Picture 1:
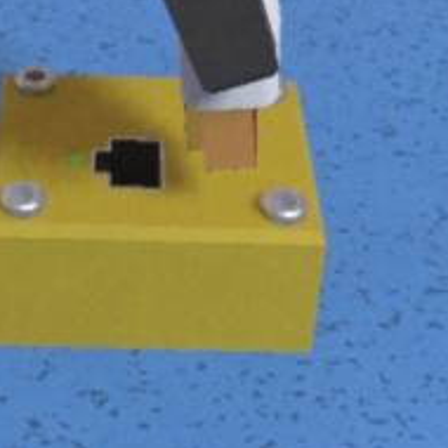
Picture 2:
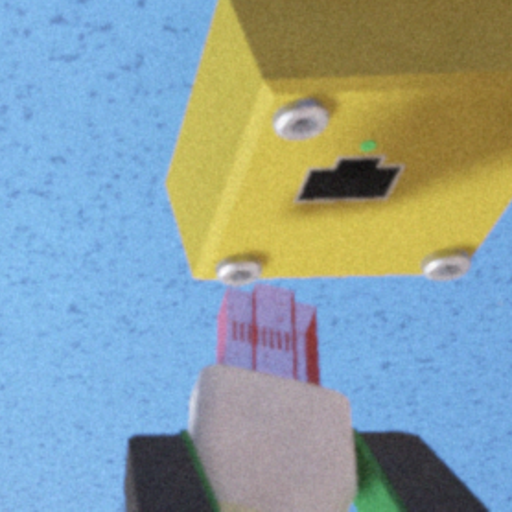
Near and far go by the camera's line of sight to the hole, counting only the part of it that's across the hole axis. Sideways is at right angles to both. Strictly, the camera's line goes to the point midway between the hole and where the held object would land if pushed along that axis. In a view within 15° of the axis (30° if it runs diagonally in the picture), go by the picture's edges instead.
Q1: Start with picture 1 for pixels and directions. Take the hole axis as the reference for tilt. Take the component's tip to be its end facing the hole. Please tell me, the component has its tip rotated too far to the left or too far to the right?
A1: Too far to the right.
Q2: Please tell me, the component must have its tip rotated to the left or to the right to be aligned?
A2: To the left.
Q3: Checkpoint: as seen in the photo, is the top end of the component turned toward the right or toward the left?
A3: left
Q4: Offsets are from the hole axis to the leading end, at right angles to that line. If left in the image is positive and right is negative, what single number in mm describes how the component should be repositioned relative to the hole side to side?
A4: +12.4 mm
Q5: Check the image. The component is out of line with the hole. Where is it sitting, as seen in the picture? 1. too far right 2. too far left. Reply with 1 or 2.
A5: 1
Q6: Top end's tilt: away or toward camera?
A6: toward
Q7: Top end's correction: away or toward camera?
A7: away
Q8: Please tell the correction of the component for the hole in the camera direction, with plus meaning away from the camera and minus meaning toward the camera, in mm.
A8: +11.7 mm
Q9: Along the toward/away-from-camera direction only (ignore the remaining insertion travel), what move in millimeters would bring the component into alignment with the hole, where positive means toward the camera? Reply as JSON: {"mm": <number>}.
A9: {"mm": -11.7}
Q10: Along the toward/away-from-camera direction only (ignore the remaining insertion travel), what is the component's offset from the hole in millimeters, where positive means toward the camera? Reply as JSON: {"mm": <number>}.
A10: {"mm": 11.7}
